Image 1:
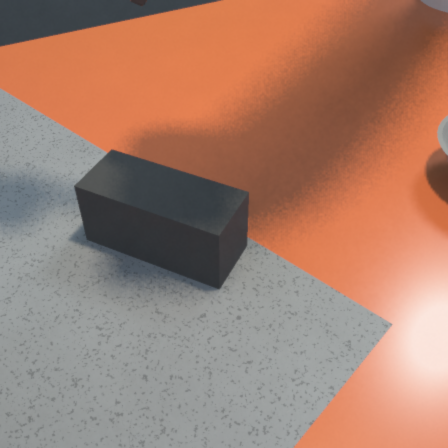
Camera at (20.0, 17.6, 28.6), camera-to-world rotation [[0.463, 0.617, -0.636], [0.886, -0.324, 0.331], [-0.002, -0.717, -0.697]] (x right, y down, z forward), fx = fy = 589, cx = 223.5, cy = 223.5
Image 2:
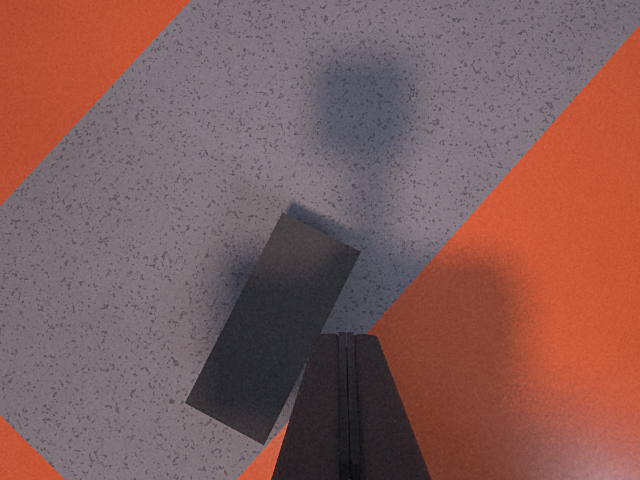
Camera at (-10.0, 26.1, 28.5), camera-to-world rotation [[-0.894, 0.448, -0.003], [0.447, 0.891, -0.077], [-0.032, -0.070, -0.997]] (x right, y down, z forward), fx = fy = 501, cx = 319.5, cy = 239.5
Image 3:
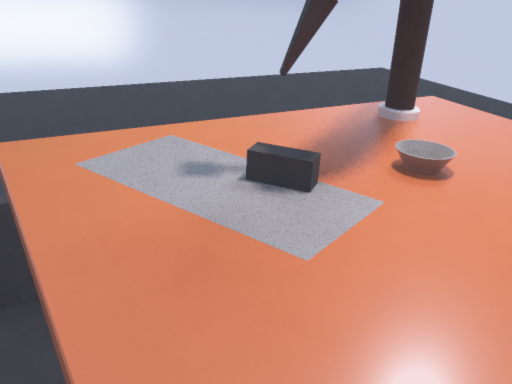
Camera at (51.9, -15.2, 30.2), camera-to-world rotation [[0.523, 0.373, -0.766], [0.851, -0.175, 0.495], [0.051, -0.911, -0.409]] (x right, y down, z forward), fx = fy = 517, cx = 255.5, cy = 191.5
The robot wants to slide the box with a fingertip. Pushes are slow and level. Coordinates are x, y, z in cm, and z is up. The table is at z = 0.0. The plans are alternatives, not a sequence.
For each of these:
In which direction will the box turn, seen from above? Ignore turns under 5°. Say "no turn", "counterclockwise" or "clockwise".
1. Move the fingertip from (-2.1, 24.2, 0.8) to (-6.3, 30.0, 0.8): counterclockwise
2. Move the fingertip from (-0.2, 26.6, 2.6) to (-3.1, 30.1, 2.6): counterclockwise
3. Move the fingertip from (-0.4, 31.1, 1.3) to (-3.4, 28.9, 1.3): no turn
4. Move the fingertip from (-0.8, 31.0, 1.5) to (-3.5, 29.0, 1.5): no turn
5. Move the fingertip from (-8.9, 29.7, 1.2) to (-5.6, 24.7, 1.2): counterclockwise
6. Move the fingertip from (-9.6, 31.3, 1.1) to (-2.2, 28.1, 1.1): clockwise
